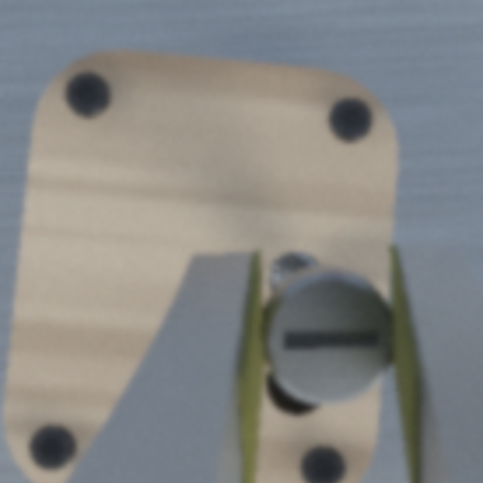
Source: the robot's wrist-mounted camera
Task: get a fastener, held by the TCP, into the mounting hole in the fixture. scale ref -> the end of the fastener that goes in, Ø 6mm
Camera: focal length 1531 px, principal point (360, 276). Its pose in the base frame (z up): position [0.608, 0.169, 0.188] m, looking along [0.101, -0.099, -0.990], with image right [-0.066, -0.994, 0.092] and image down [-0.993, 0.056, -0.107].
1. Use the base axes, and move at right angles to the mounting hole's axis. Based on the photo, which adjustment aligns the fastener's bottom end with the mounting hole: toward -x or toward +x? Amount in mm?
-x, 11.0 mm
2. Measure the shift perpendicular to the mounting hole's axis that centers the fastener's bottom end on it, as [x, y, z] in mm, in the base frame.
[-11.0, 0.4, 0.0]
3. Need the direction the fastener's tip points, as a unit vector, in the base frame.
[0.26, 0.02, -0.97]
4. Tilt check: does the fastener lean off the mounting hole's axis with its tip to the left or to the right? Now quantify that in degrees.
left, 2°
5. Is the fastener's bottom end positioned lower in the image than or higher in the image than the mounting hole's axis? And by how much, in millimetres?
higher, 11.0 mm
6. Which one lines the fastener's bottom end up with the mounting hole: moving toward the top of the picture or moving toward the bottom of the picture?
down
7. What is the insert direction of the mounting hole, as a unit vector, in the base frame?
[0.00, 0.00, -1.00]
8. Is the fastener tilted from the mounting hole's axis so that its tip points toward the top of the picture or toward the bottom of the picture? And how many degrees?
up, 15°
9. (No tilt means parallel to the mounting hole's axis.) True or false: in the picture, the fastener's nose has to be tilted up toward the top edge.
False
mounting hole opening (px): (297, 384)
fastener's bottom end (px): (295, 278)
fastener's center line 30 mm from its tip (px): (326, 331)
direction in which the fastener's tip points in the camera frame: [-0.13, -0.15, 0.98]
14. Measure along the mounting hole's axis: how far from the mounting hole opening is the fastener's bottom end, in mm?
Can't tell exactly when looking along the axis: about 0 to 11 mm. A side view would help.
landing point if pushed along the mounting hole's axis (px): (294, 281)
